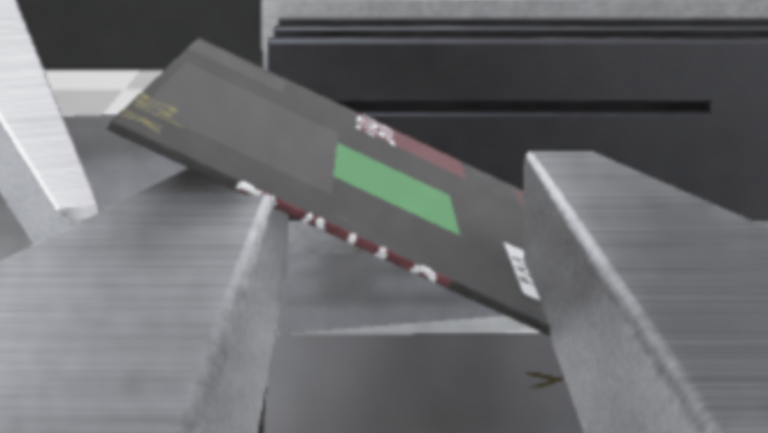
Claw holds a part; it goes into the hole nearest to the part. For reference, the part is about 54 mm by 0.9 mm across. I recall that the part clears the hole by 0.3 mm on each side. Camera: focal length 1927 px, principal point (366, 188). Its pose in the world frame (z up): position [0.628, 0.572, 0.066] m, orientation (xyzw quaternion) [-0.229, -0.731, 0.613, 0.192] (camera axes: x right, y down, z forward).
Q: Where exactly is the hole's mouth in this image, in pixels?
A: (518, 108)

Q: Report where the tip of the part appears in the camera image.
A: (388, 131)

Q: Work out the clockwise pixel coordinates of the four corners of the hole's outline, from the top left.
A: (333, 102), (704, 102), (704, 113), (333, 113)

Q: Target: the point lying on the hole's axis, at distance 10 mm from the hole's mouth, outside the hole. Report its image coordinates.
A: (524, 117)

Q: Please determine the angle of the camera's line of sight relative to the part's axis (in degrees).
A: 7°

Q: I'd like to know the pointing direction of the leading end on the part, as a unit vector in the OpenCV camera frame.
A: [0.00, -0.16, 0.99]

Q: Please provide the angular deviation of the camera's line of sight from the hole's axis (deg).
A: 9°

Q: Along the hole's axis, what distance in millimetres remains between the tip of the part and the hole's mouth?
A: Hard to tell from nearly end-on: about 12 to 40 mm. A look from the side would help.

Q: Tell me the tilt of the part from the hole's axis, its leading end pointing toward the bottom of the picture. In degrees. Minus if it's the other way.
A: 1

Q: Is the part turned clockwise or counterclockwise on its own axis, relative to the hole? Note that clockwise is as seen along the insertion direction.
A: Clockwise

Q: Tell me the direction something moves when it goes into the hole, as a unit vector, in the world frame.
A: [-0.57, -0.82, 0.00]

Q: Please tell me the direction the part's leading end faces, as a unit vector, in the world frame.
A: [-0.57, -0.82, -0.02]

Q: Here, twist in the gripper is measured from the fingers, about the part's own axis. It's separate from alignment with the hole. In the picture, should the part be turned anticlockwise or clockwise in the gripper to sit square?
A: anticlockwise

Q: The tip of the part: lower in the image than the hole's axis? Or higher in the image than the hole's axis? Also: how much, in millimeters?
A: Higher, 0.9 mm
